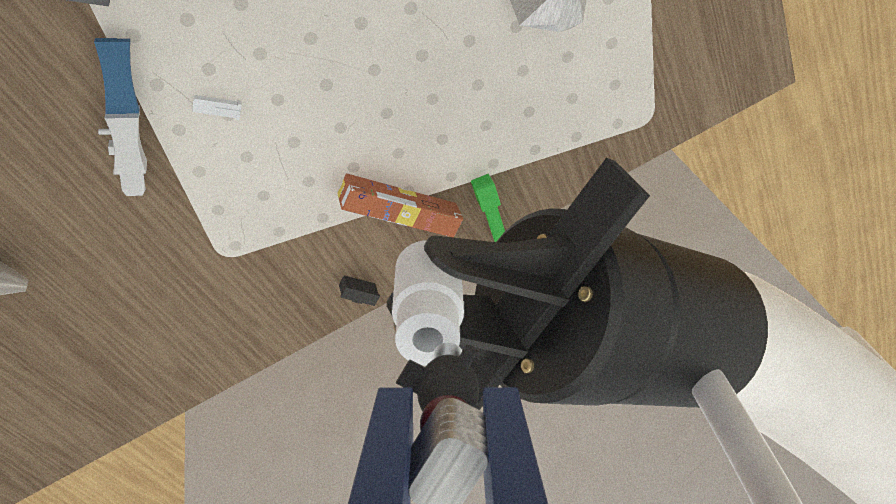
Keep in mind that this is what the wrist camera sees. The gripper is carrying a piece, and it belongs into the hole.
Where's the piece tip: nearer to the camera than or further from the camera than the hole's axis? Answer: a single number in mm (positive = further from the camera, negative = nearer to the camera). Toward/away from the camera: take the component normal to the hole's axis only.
1.3

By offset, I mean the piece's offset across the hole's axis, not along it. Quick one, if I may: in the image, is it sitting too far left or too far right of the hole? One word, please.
right

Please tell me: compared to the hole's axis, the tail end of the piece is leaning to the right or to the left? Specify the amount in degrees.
0.9° left

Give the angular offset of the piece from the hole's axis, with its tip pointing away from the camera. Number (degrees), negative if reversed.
12.0

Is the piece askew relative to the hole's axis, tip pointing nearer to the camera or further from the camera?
further

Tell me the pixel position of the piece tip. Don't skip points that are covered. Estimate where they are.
(448, 352)

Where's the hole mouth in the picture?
(427, 339)

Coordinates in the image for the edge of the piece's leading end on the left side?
(436, 353)

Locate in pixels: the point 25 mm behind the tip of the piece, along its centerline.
(448, 397)

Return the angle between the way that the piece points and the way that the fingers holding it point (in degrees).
0.0

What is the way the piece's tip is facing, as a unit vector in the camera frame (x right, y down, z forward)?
[0.00, -0.31, 0.95]

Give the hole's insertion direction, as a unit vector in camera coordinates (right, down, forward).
[-0.02, -0.50, 0.87]

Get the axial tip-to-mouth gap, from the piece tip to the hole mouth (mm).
4.3

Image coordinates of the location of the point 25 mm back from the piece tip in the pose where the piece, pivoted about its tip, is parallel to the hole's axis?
(449, 415)

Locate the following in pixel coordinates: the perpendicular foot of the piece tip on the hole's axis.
(427, 349)

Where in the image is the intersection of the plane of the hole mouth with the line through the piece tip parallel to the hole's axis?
(447, 343)
